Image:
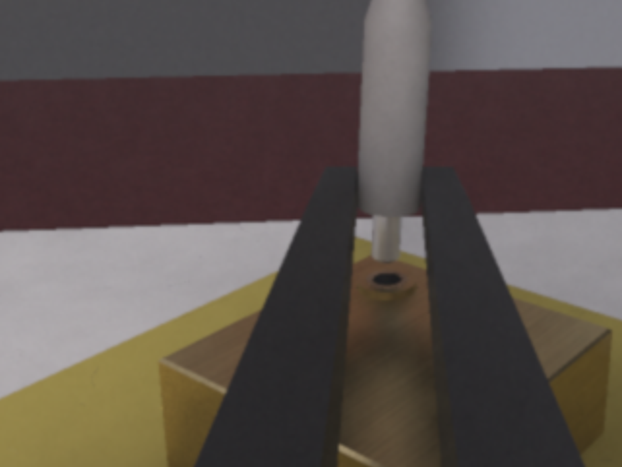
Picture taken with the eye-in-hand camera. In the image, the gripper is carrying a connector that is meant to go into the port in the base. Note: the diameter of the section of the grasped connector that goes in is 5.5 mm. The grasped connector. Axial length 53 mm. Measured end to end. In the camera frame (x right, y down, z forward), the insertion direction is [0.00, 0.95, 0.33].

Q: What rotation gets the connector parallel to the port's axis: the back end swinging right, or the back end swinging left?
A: Left
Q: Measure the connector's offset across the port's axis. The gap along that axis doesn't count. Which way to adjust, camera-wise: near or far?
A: Near.
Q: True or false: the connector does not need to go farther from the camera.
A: True
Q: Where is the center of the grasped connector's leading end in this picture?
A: (385, 259)
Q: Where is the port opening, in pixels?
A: (387, 279)
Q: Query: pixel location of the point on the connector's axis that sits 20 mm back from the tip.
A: (390, 160)
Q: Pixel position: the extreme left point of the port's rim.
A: (371, 279)
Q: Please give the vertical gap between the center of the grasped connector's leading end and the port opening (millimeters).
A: 2.2 mm
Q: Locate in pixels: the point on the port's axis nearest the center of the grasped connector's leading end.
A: (387, 268)
